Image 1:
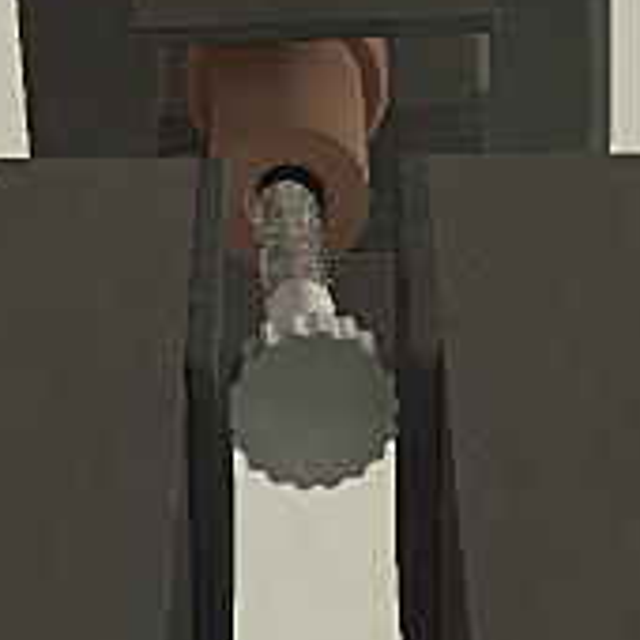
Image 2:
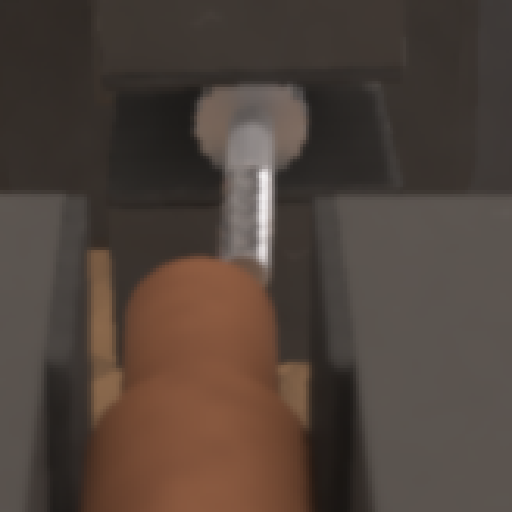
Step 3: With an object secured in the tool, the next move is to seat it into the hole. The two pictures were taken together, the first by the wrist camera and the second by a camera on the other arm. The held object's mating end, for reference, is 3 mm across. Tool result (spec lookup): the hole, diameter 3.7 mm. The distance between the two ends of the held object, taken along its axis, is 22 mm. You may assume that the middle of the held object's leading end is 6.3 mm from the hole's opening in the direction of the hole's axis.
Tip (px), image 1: (286,208)
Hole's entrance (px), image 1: (288,200)
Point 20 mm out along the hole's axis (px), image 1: (291,389)
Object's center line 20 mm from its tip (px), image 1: (310,390)
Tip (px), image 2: (243,276)
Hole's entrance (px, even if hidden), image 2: (200,325)
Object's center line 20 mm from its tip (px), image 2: (251,126)
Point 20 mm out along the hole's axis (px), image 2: (200,178)
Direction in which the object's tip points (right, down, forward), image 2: [-0.03, 0.46, -0.89]
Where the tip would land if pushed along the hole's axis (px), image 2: (245,327)
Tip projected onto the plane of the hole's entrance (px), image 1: (285,156)
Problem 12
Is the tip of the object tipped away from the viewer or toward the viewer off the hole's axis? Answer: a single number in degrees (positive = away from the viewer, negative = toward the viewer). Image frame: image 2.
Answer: +3
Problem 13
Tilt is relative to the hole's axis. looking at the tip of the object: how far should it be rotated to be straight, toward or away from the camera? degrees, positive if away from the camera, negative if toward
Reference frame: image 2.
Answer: -3°
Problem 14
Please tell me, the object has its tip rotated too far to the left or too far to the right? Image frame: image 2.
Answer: Too far to the left.
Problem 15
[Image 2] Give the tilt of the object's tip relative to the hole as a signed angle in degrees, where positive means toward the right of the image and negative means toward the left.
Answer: -2°
